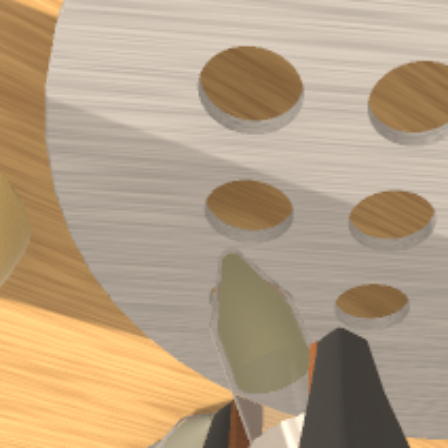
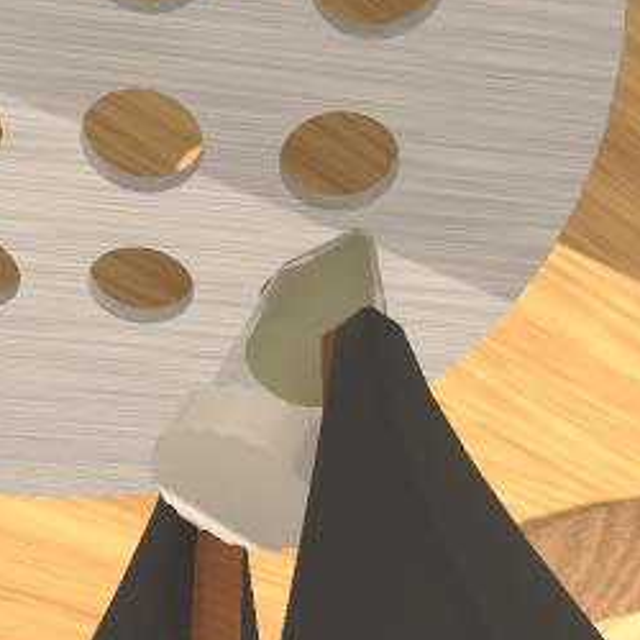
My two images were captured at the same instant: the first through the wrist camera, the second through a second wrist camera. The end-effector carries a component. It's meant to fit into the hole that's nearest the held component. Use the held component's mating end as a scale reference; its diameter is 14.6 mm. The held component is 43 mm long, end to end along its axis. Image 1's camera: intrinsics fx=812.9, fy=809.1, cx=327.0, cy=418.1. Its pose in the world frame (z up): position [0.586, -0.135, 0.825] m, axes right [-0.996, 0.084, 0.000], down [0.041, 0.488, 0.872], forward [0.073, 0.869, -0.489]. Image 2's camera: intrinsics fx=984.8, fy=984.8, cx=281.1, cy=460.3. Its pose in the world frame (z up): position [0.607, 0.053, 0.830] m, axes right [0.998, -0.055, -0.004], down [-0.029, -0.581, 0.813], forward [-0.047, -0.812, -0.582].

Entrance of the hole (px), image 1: [249, 213]
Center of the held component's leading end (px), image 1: [229, 255]
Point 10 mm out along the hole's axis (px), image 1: [246, 256]
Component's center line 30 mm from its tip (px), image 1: [288, 405]
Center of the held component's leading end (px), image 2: [361, 240]
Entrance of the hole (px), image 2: [339, 164]
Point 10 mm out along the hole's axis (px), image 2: [341, 215]
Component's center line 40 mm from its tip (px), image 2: [242, 474]
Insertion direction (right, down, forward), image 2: [0.00, -0.81, 0.58]
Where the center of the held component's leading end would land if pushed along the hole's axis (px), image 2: [357, 179]
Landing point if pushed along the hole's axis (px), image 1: [233, 203]
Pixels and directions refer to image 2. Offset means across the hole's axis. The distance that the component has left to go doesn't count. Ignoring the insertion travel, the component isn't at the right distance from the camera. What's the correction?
Bring it closer to the camera.
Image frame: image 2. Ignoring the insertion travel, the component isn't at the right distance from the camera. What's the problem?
It's too far from the camera.
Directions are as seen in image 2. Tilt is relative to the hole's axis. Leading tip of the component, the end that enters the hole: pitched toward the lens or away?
Away
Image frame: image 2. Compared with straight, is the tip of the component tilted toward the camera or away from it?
The tip is tilted 6° away from the camera.
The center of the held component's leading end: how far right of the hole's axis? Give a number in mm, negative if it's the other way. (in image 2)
+2
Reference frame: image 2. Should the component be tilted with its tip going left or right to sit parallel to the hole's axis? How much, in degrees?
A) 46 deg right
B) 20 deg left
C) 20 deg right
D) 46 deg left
B
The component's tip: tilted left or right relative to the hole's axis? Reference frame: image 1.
Left
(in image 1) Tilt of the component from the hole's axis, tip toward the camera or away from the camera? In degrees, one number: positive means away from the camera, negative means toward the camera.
0
